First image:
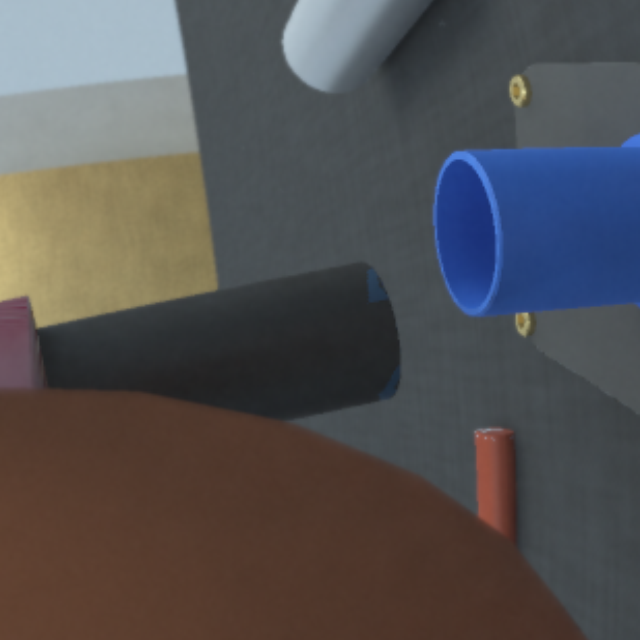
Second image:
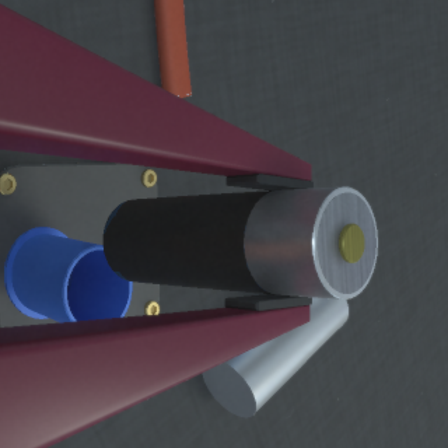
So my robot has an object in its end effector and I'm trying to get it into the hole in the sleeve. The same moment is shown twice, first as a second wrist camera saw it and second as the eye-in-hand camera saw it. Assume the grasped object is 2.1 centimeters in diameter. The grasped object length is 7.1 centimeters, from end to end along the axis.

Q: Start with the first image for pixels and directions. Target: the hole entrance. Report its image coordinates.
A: (464, 234)

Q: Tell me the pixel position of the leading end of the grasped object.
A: (376, 330)

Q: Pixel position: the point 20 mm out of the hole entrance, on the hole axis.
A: (336, 244)

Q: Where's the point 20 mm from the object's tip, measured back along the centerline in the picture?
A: (250, 356)

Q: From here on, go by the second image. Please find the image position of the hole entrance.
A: (99, 290)

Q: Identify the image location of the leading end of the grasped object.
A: (134, 240)

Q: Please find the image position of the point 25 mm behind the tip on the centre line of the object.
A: (193, 241)

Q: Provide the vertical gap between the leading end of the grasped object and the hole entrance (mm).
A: 13.0 mm

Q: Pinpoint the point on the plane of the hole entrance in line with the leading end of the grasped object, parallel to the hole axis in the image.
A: (108, 236)

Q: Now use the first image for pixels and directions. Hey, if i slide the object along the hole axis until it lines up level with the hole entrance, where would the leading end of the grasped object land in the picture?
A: (454, 322)

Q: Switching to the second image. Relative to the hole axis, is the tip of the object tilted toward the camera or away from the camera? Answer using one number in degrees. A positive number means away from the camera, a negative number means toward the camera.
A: 3

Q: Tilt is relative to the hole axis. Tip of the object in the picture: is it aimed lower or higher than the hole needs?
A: lower

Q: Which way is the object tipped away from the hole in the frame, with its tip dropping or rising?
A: dropping
